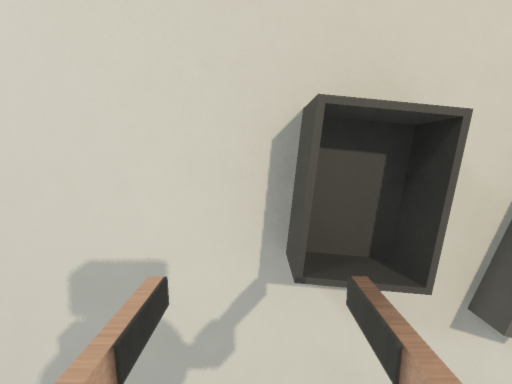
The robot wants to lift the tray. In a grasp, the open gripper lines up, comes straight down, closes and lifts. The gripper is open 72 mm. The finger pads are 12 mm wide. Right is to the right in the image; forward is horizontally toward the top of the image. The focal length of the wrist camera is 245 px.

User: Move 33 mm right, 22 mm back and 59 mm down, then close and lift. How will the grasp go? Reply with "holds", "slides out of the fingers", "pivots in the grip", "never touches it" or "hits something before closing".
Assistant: hits something before closing

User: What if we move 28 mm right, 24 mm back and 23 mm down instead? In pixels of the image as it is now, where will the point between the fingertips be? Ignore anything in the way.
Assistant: (311, 309)

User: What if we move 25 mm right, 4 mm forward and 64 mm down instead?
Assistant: (295, 230)

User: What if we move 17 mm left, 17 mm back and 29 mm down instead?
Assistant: (224, 290)

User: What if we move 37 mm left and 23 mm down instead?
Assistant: (182, 264)

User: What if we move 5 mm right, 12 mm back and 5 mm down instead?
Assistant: (268, 308)

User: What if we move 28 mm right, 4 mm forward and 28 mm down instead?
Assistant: (312, 254)

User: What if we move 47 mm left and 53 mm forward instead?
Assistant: (130, 158)
